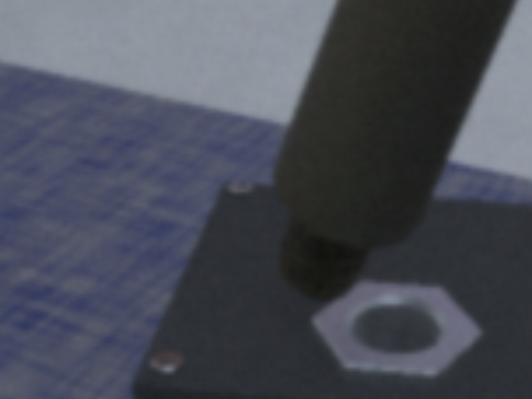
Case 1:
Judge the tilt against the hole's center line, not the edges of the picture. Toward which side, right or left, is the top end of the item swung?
right
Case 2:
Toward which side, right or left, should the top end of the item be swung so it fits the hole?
left
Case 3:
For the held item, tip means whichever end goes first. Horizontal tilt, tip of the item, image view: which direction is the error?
Left
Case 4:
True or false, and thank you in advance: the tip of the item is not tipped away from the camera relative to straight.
False
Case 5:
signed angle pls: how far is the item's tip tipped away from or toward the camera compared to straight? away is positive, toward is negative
+14°
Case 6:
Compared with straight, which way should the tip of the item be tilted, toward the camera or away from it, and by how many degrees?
Toward the camera, 14°
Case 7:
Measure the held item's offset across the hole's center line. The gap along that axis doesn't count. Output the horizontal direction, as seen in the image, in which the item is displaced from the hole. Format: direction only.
left
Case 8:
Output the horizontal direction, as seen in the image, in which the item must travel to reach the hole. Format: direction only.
right
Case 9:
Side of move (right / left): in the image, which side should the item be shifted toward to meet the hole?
Right
